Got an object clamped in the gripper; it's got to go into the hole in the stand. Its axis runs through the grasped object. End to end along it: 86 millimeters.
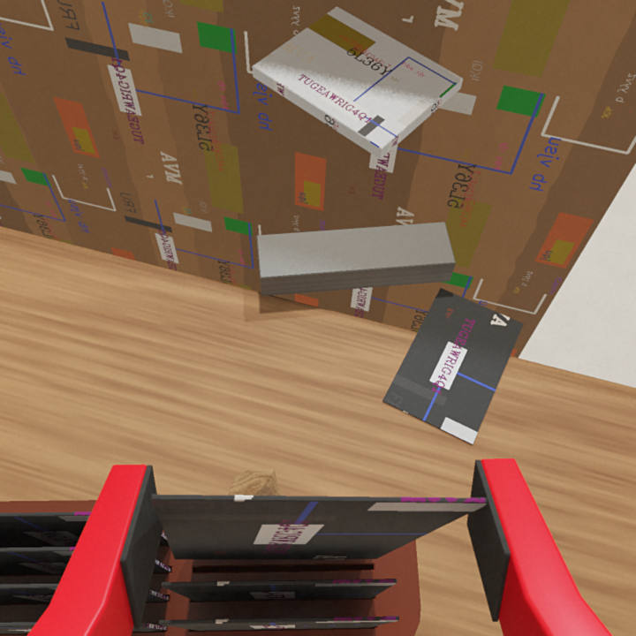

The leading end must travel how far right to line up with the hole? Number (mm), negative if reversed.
1.3
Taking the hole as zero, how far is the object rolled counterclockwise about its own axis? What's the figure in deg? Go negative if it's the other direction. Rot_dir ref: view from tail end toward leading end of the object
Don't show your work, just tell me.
0
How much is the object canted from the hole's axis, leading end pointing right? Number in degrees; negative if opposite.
-6
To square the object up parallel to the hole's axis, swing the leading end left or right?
Right
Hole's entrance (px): (283, 568)
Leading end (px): (277, 557)
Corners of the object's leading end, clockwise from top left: (180, 556), (370, 555), (370, 559), (180, 559)
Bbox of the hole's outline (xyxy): [194, 564, 371, 572]
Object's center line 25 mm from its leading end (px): (286, 546)
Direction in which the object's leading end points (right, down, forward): [-0.14, 0.43, 0.89]
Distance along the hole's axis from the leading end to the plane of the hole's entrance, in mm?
Can't tell exactly when looking along the axis: roughly 15 to 38 mm. A side view would settle it.
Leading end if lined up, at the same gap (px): (282, 558)
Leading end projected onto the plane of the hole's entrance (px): (279, 567)
